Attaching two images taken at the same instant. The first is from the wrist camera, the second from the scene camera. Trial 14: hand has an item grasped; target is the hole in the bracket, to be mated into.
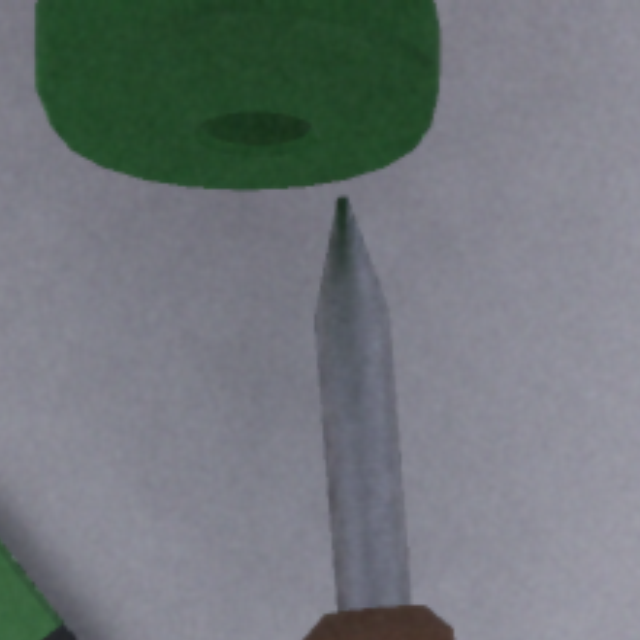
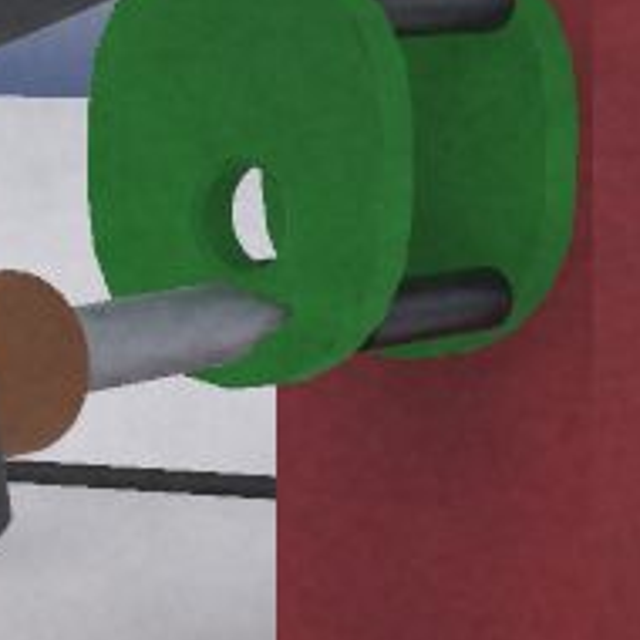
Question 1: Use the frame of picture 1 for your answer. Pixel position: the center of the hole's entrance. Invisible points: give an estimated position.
(256,135)
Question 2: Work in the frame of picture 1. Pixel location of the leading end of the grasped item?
(342,197)
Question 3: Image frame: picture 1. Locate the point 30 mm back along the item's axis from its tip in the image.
(373,588)
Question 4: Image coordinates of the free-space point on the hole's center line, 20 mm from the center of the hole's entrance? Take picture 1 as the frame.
(256,412)
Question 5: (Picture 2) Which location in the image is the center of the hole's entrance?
(239,218)
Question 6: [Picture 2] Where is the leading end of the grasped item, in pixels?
(288,310)
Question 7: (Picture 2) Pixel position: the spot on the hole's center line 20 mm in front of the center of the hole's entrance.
(65,239)
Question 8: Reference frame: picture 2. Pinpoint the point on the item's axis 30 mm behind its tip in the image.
(47,355)
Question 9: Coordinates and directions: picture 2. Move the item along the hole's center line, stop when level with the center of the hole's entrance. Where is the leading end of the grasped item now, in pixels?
(308,307)
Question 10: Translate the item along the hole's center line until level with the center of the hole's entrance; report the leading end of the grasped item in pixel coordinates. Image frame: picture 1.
(342,163)
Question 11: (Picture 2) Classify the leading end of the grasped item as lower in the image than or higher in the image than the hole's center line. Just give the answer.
Lower
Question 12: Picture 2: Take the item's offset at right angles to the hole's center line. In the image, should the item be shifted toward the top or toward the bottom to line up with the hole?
Toward the top
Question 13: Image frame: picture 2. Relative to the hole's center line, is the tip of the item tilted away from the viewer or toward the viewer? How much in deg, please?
Away, 4.7°
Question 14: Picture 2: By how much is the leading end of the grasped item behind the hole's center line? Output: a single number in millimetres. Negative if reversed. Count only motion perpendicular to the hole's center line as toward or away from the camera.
-5
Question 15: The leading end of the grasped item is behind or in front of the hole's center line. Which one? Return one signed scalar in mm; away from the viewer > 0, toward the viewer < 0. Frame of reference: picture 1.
6
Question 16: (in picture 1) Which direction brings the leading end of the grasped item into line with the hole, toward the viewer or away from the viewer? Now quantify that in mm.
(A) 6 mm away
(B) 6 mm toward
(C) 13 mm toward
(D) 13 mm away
B
